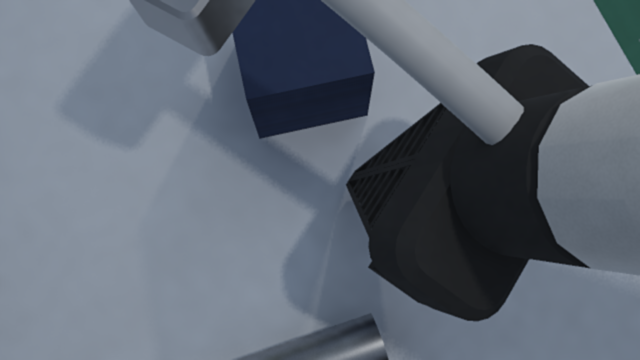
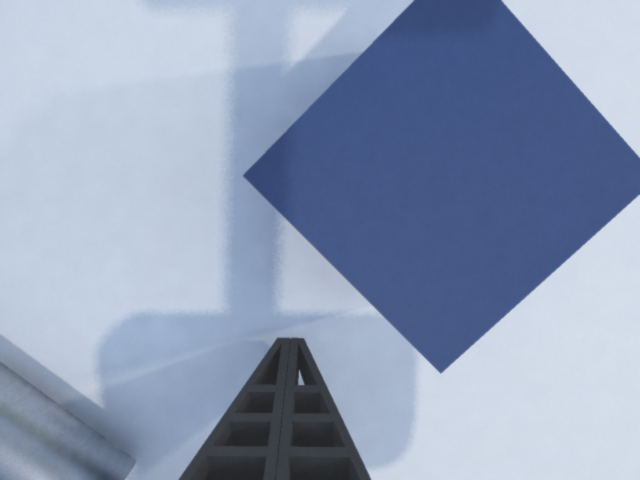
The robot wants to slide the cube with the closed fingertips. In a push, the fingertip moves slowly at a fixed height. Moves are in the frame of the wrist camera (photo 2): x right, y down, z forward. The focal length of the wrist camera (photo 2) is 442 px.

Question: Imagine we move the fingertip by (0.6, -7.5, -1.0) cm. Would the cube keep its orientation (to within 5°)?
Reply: No.

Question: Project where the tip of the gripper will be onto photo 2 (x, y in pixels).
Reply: (309, 116)

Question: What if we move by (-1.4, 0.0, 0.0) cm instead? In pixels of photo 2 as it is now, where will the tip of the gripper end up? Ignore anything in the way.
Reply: (249, 351)
